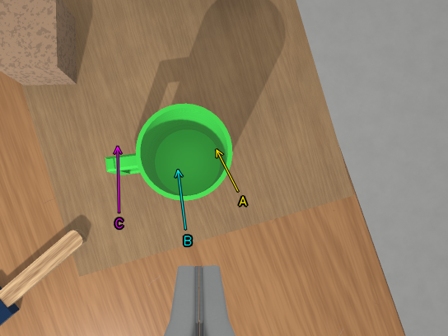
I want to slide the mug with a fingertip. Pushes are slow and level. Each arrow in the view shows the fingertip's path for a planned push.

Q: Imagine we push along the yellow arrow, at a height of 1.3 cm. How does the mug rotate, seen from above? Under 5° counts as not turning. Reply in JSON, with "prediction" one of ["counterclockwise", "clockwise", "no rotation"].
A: {"prediction": "counterclockwise"}

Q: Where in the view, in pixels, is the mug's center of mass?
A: (179, 159)

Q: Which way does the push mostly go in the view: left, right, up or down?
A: up

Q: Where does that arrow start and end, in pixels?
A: From (237, 191) to (216, 150)
